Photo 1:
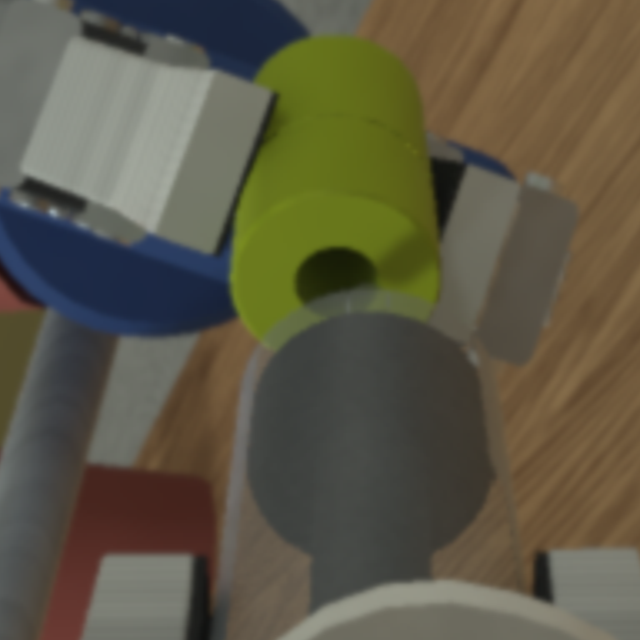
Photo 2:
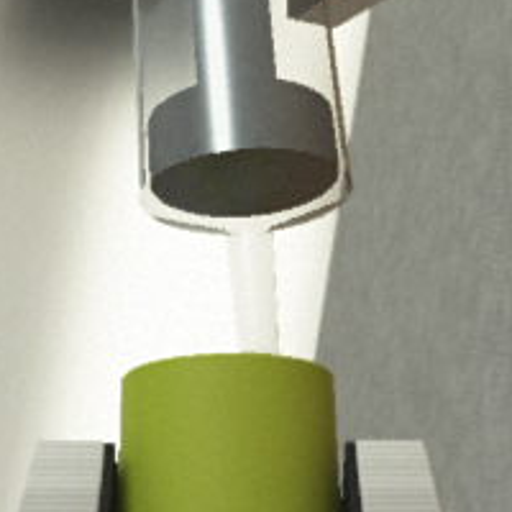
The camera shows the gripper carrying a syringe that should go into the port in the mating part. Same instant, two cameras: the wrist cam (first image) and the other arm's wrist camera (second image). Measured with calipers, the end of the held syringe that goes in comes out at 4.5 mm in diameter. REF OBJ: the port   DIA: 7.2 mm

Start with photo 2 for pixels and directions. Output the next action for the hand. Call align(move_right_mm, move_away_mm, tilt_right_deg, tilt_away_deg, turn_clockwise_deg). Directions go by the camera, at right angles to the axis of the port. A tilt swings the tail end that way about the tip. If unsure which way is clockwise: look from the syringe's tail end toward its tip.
align(-2.7, -0.4, 3, -4, 0)
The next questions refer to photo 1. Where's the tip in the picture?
(369, 303)
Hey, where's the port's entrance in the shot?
(336, 282)
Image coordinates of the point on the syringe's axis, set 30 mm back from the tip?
(371, 538)
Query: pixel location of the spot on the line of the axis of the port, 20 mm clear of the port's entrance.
(339, 440)
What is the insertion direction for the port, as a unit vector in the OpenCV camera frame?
[-0.03, -0.38, 0.92]
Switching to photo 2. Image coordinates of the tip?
(259, 353)
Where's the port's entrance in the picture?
(227, 376)
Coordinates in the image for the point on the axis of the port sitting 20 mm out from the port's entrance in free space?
(224, 154)
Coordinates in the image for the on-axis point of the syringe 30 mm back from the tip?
(234, 50)
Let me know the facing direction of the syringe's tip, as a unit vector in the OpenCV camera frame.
[0.07, 0.84, -0.54]
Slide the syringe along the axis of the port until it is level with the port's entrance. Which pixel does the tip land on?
(259, 376)
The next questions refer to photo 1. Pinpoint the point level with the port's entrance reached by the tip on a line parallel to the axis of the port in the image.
(368, 289)
